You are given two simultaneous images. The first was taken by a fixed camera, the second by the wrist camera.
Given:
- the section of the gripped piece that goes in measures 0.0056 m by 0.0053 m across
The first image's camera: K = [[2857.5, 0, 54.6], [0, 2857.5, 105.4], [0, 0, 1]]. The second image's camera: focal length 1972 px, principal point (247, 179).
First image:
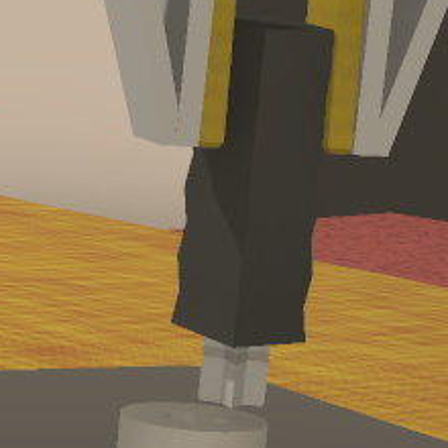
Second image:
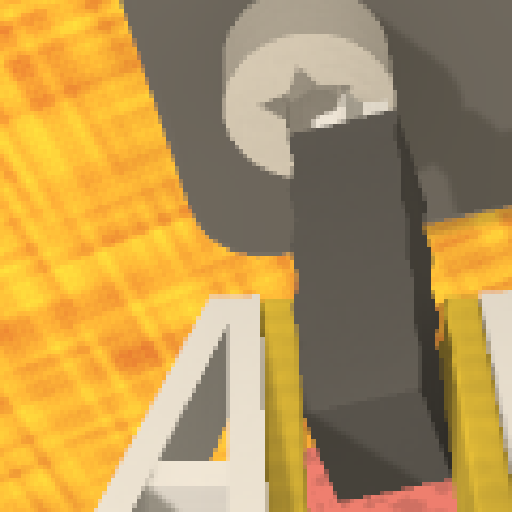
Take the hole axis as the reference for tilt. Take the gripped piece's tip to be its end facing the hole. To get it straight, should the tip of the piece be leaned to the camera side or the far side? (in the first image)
Lean it 4° to the camera side.
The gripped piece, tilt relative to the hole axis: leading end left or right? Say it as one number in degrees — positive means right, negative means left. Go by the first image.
-1
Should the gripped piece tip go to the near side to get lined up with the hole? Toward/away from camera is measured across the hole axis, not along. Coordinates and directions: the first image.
Yes
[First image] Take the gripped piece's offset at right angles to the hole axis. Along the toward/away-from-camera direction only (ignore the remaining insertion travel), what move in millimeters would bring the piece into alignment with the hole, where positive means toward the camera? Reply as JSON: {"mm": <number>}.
{"mm": 1.1}
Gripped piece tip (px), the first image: (230, 400)
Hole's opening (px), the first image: (193, 416)
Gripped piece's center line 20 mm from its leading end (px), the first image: (254, 167)
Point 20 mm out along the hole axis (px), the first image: (213, 180)
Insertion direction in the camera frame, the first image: [-0.08, 0.99, 0.08]
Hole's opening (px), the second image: (309, 107)
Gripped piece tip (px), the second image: (354, 118)
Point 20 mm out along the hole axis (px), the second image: (321, 274)
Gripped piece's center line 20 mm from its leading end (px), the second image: (367, 306)
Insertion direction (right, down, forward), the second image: [-0.01, -0.56, 0.83]
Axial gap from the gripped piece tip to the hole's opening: 1.5 mm
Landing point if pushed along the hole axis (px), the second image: (352, 107)
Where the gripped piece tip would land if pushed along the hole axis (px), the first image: (229, 417)
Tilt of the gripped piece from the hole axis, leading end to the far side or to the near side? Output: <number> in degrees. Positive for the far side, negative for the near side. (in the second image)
-4
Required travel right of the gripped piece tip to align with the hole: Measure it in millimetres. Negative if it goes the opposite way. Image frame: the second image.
-3.1
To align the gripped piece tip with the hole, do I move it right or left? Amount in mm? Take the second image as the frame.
3.1 mm left
